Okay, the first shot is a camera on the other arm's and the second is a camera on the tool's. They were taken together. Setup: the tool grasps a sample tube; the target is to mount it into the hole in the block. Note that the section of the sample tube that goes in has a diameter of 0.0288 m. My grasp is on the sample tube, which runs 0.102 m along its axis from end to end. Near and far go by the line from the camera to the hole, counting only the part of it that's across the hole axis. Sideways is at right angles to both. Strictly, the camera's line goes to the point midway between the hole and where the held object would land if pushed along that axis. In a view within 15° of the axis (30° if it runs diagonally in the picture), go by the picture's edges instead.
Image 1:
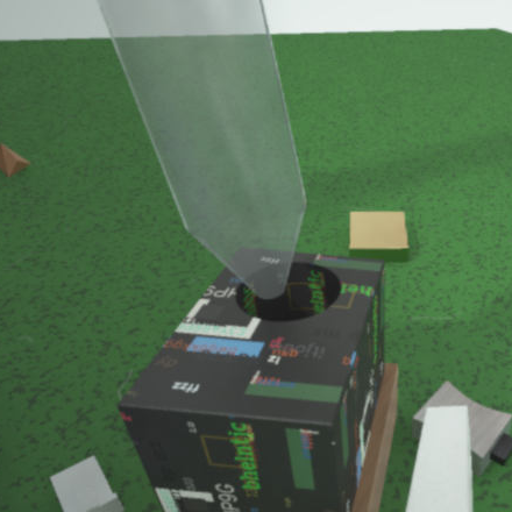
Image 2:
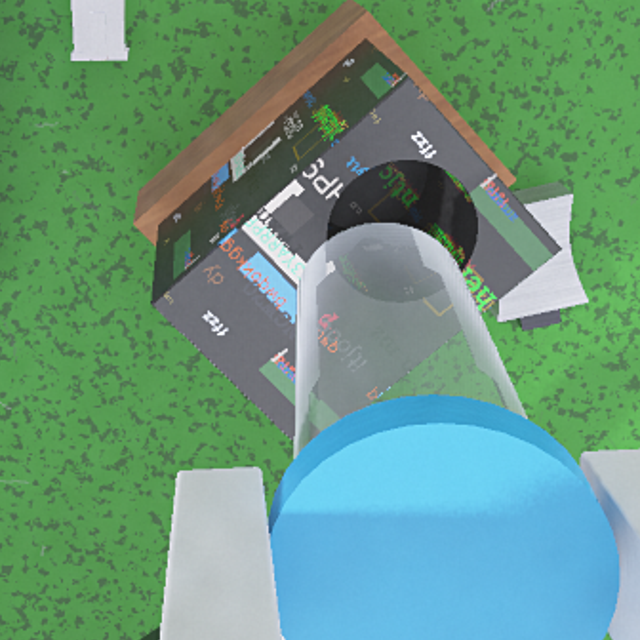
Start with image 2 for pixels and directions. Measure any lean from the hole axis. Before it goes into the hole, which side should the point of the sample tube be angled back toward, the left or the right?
It should be angled back toward the left.
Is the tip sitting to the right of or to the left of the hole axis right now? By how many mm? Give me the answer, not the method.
Left, 7 mm
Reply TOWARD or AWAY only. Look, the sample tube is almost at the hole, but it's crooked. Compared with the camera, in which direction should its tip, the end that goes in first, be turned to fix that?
TOWARD
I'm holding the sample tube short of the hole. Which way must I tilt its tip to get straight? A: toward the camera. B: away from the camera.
A
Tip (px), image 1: [271, 290]
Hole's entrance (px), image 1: [289, 289]
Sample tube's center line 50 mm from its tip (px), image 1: [218, 113]
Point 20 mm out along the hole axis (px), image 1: [281, 230]
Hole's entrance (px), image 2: [402, 232]
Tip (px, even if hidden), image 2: [370, 255]
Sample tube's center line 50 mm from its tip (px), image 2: [393, 362]
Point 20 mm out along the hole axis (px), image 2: [424, 268]
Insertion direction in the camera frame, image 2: [0.01, -0.30, 0.95]
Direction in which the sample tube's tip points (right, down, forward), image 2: [0.11, -0.27, 0.96]
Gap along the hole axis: 4 mm
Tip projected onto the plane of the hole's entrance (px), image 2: [366, 247]
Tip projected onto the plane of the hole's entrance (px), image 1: [273, 303]
